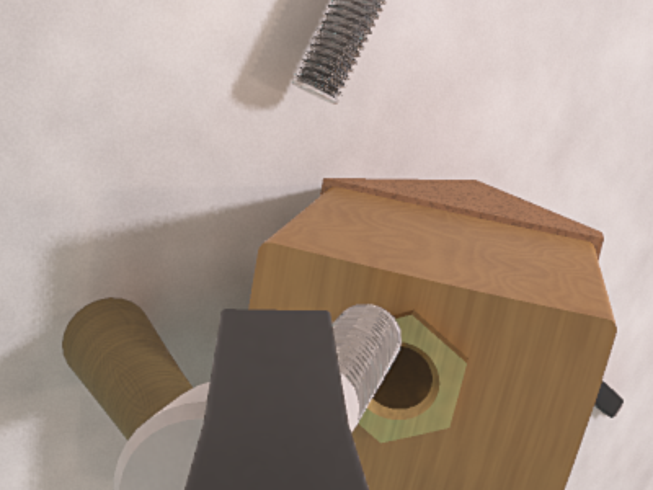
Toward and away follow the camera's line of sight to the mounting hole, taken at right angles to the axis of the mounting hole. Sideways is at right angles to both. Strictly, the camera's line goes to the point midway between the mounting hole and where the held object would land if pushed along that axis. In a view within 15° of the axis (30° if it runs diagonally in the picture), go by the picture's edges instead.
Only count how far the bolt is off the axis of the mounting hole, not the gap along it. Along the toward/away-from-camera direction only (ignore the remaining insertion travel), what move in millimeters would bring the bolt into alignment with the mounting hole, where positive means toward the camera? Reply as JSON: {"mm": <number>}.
{"mm": -14.3}
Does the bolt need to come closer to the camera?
No.
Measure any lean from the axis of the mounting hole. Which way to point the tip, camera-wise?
Toward the camera.
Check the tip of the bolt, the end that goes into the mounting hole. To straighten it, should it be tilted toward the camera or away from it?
Toward the camera
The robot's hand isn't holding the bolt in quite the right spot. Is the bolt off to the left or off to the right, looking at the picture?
It's off to the left.
